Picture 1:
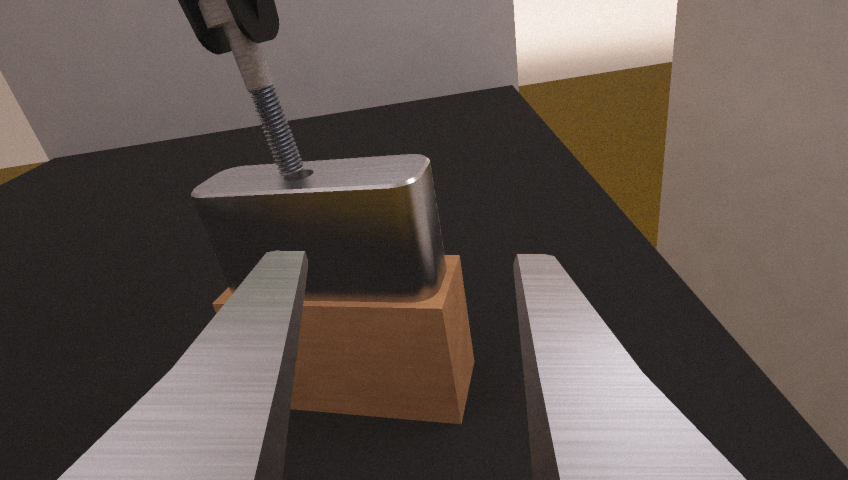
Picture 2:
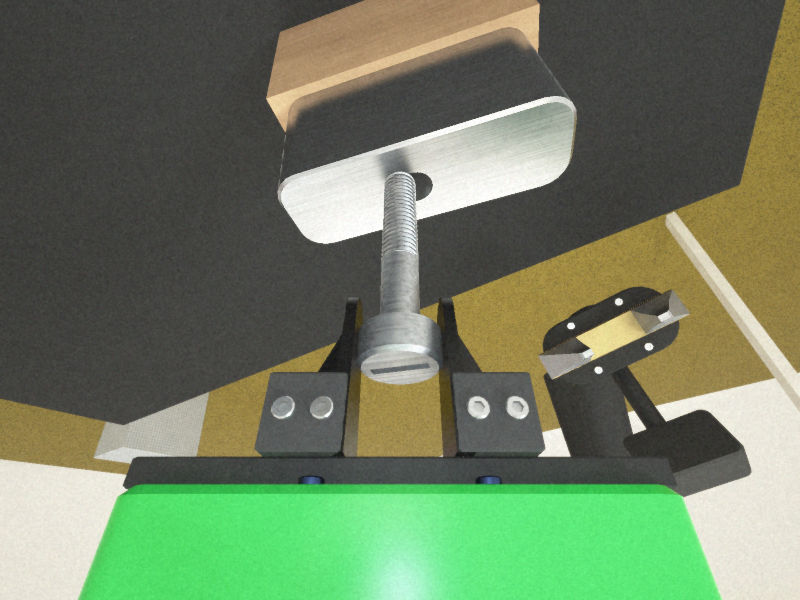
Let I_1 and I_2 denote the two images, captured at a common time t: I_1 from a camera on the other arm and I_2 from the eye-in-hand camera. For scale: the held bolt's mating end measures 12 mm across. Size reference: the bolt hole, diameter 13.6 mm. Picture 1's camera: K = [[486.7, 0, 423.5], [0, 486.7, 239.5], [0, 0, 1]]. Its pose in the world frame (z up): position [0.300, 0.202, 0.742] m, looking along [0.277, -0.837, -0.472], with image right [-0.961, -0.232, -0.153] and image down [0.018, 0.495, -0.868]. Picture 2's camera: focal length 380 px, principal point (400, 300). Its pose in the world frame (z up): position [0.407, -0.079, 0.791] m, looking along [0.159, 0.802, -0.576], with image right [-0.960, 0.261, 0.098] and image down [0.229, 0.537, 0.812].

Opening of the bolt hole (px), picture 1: (298, 175)
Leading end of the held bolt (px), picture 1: (292, 170)
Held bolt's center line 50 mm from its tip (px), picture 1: (250, 59)
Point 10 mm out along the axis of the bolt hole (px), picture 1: (292, 154)
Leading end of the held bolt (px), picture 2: (400, 184)
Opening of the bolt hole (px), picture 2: (415, 187)
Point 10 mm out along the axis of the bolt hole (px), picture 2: (418, 204)
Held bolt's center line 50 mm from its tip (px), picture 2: (400, 290)
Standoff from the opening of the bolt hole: 0.7 mm
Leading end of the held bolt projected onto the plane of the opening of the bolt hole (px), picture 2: (399, 182)
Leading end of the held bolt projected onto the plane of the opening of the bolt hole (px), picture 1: (292, 172)

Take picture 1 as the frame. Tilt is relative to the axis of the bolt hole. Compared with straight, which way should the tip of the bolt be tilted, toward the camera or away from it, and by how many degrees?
Away from the camera, 4°

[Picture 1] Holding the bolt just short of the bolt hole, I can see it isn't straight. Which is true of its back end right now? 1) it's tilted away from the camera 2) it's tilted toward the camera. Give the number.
1

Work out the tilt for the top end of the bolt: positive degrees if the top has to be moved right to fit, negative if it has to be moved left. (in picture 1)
+4°

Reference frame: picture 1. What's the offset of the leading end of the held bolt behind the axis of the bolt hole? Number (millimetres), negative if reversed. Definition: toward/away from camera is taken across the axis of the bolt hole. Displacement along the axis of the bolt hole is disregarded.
6.1
